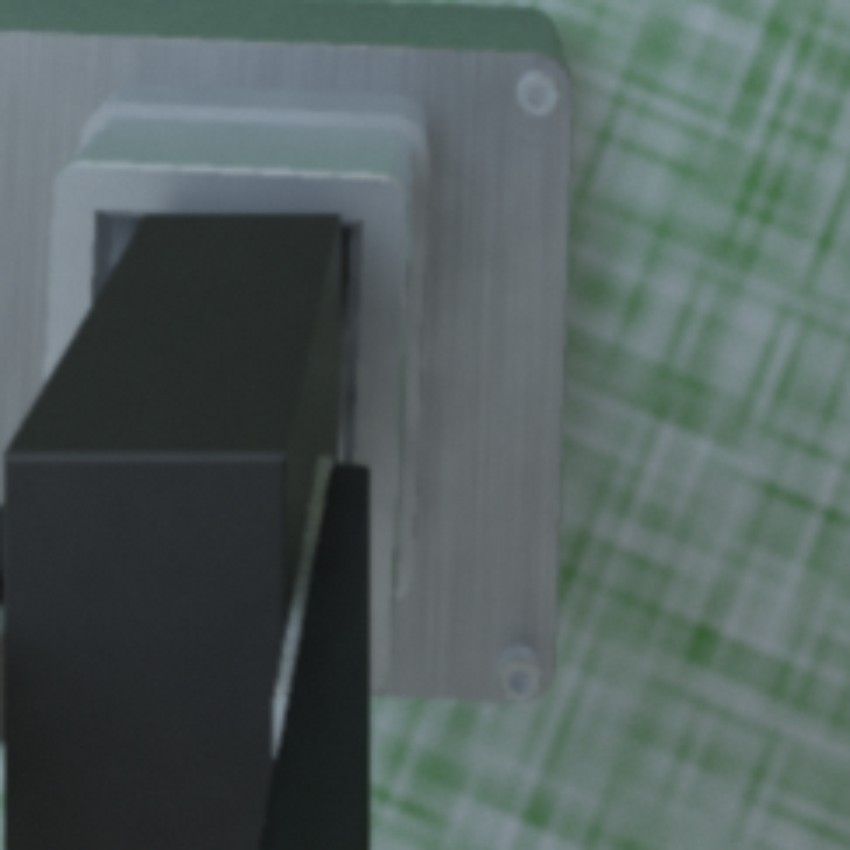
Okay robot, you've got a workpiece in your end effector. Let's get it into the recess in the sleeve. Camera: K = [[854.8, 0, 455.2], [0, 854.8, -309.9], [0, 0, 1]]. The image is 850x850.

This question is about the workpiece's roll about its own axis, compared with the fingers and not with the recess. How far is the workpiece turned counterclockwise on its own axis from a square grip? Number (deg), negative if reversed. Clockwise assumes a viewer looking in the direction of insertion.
0
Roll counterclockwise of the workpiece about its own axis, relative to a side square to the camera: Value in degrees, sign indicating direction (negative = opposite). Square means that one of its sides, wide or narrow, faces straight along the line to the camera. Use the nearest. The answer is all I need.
17
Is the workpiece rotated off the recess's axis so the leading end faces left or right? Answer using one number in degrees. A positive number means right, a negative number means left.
-1
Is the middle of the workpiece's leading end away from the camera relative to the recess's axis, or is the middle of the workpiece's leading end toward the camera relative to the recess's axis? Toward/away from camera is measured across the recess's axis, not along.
toward
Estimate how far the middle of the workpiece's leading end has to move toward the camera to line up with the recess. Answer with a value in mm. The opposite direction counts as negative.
-7.4
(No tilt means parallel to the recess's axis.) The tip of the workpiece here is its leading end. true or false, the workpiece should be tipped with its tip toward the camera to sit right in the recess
false
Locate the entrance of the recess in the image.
(219, 426)
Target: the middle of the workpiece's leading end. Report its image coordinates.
(243, 380)
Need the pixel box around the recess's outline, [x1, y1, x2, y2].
[87, 223, 349, 634]
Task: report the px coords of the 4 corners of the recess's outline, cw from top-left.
(107, 223), (349, 233), (333, 634), (87, 622)
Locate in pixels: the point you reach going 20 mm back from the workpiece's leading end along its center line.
(196, 534)
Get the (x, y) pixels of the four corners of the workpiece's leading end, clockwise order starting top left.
(147, 210), (340, 210), (340, 549), (147, 549)
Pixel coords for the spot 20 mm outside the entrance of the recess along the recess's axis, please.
(164, 583)
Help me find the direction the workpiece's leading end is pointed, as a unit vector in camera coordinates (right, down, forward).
[0.00, 0.00, 1.00]
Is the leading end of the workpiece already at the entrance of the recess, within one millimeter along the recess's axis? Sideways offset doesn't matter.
yes
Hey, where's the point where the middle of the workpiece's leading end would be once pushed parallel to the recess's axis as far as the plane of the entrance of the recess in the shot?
(245, 374)
